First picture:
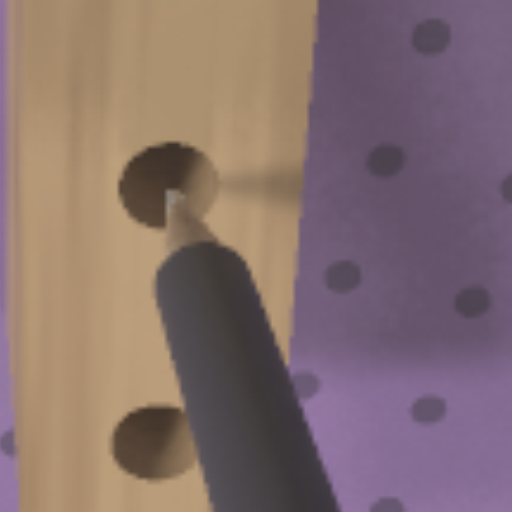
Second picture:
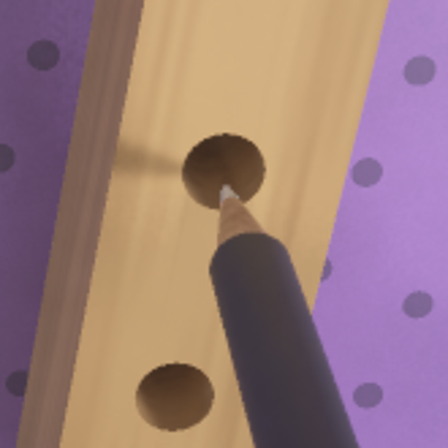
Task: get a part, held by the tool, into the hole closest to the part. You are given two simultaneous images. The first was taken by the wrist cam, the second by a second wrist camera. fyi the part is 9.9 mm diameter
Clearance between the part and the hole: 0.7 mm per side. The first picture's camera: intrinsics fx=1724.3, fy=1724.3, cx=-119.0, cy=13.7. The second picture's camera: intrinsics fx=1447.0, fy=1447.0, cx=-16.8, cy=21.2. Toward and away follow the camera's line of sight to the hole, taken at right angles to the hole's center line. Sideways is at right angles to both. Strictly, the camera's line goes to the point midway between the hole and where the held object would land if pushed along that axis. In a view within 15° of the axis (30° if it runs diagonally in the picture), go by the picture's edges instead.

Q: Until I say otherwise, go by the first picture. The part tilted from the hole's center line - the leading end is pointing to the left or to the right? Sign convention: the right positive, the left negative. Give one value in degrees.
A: -2

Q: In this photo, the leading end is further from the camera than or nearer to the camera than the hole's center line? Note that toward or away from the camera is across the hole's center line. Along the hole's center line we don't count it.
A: Nearer

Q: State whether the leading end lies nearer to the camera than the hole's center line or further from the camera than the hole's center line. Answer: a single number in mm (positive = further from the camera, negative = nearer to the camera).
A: -1

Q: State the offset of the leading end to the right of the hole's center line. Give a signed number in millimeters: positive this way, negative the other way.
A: 0

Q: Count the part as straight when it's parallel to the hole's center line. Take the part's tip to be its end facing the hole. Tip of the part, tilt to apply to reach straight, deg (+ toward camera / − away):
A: 2°

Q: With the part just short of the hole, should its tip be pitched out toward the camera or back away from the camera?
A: Out toward the camera
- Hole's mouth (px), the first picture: (168, 187)
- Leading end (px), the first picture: (173, 192)
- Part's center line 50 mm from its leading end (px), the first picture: (260, 465)
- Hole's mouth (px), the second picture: (223, 172)
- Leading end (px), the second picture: (225, 188)
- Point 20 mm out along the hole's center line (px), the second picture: (252, 241)
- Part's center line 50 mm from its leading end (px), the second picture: (298, 421)
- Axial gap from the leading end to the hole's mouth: 3 mm
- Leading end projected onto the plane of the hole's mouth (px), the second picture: (221, 178)
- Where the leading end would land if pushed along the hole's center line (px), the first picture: (169, 179)
